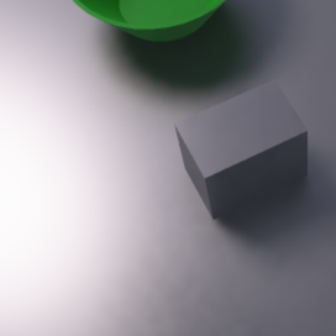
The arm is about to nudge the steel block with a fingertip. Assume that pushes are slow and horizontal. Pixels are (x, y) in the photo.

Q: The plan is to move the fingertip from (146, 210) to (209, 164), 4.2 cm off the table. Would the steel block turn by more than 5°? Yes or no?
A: No
